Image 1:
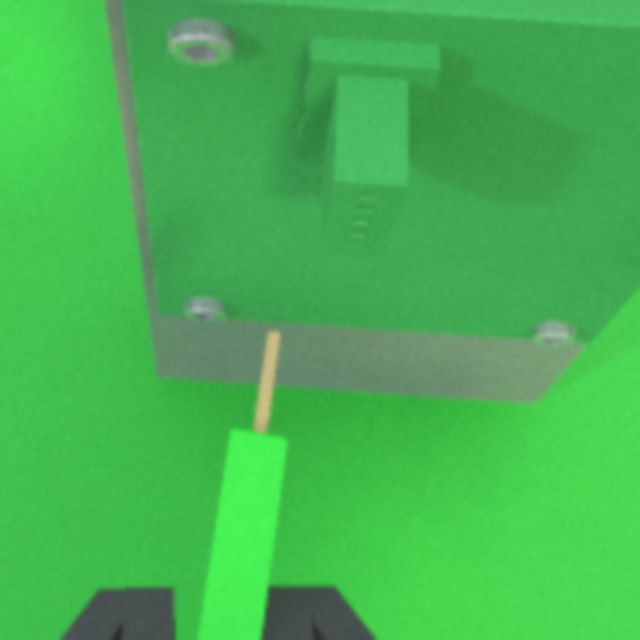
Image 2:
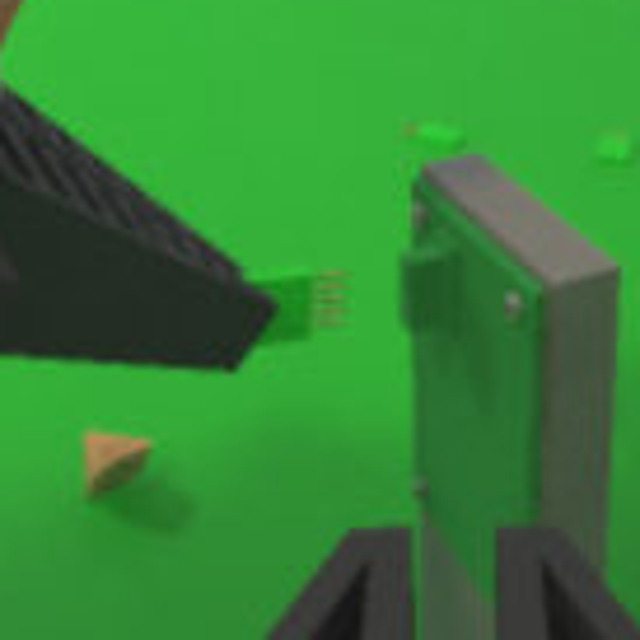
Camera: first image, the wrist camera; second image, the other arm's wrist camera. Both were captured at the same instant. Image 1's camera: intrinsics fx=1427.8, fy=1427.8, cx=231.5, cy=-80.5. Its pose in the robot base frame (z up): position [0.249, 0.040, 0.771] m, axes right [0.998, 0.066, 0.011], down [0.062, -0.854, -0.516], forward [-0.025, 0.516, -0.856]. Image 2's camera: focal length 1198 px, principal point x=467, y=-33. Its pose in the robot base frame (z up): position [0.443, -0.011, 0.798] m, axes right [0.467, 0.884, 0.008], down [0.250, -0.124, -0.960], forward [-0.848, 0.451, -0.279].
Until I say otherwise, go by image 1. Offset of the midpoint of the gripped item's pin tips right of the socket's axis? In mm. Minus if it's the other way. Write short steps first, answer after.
Tip at x=270, y=360, socket at x=361, y=221
Gap along the axis ≈ 9.9 mm
Pushed straight in, it lands at x=277, y=222
Its miss has a component of 83.2 px left
Scale that way ≈ 13.81 px/mm
Offset = 83.2 / 13.81 = 6.0 mm
Answer: -6.0

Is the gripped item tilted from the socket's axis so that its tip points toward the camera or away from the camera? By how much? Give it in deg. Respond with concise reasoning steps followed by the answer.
Tip at x=270, y=360
10 mm back along its center line: x=249, y=509
If it were straight, that would be at x=263, y=514
The difference has a component of 2.4 px toward the camera
At about 2.54 px/mm, that's 2.4 / 2.54 = 0.9 mm
Its back end leans asin(0.9 / 10) = 5° that way, so its tip points away from the camera
Answer: Away, 5 degrees

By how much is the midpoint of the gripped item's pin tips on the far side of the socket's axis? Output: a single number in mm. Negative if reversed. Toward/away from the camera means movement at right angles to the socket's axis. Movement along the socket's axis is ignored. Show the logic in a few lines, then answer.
Image 1: tip at x=270, y=360, socket at x=361, y=221
Image 2: tip at x=345, y=297, socket at x=404, y=293
Let g be the gap along the axis, d the offset away from image 1's camera, and s the offset to the right in image 1
s ≈ -6.0 mm
In image 1 it looks 9.7 mm out along the axis: 0.94 g + 0.33 d + 0.01 s = 9.7
In image 2 it looks -2.1 mm across the axis (down is positive): 0.86 d + 0.51 s = -2.1
Solving: g = 10.0 mm, d = 1.1 mm
Answer: 1.1
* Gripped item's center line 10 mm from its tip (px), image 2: x=294, y=304
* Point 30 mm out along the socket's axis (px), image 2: x=254, y=334
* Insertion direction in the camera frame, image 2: [0.88, -0.12, 0.45]
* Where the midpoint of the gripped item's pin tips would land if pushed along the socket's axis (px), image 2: x=391, y=285
